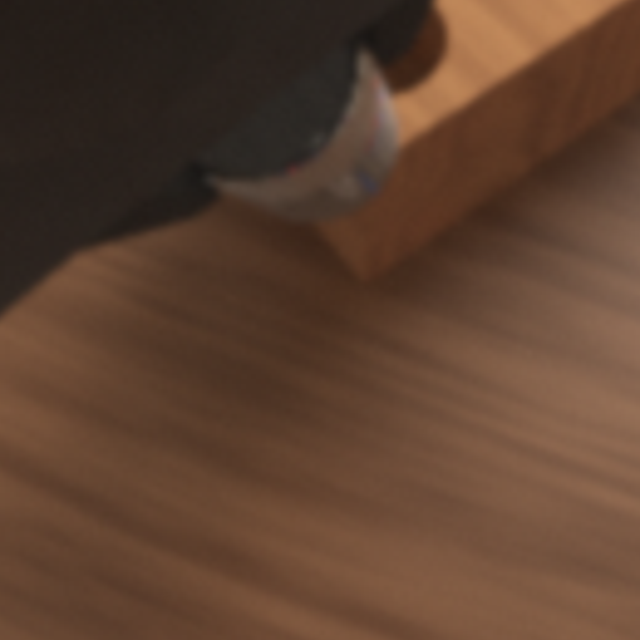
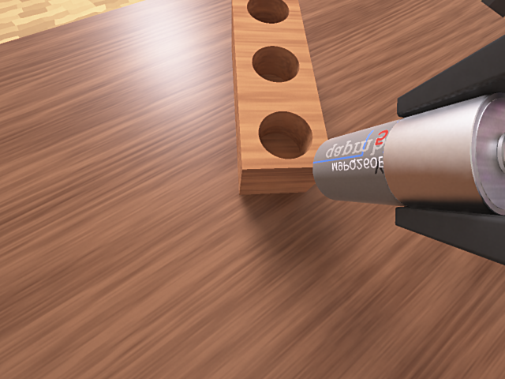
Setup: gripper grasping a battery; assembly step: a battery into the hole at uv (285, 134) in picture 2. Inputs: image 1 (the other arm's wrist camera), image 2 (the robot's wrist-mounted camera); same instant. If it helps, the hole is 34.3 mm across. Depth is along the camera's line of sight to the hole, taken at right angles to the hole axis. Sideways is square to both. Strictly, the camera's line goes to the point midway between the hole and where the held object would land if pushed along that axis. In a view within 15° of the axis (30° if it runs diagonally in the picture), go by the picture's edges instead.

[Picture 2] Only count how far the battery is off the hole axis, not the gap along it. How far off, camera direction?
9.3 mm too close to the camera.
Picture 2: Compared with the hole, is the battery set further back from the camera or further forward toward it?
Further forward
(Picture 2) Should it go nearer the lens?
No
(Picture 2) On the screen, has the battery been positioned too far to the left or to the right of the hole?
It has been positioned too far to the right.
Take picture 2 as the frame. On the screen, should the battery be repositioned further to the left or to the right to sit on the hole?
It should be repositioned further to the left.
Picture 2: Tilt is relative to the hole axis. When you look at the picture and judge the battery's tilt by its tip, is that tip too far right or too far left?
The tip is too far left.
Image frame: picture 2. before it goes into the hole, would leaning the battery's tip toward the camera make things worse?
no
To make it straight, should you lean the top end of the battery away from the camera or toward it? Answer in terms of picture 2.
away
